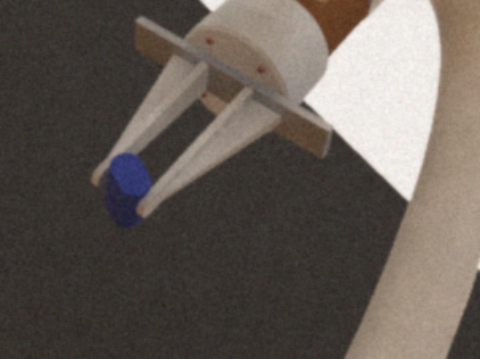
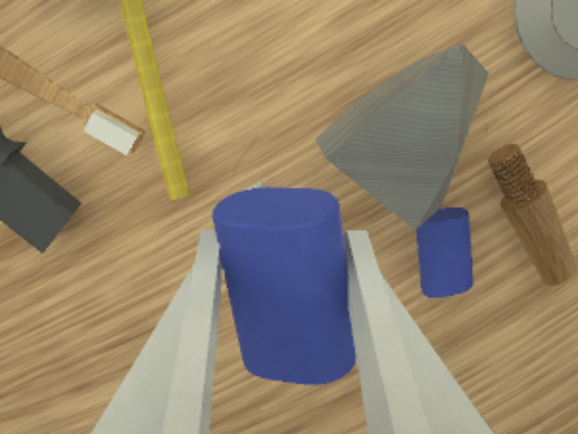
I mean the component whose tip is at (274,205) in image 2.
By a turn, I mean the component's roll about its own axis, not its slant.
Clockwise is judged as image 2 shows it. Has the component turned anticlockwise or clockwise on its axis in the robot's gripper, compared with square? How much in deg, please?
Clockwise, 23 degrees

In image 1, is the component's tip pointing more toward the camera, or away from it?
Toward

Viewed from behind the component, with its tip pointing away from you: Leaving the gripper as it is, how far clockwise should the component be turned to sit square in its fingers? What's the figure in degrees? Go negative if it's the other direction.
23
